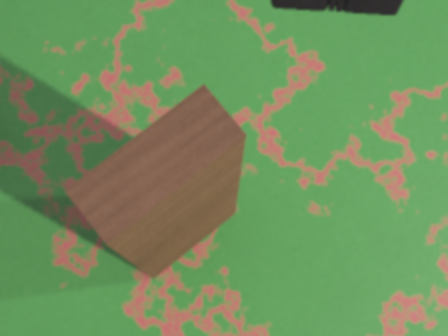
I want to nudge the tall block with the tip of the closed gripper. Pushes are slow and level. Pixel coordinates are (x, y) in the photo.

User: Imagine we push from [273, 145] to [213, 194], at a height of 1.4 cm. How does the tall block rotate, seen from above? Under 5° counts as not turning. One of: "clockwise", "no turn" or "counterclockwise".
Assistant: no turn
